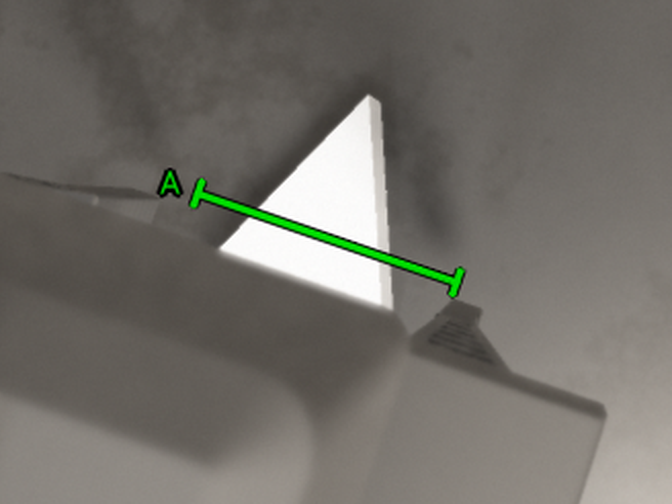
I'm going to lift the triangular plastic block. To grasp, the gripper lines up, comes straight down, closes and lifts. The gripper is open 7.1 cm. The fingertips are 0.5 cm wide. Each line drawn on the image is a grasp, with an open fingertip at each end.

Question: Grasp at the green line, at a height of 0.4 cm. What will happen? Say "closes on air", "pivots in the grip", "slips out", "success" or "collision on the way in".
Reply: success
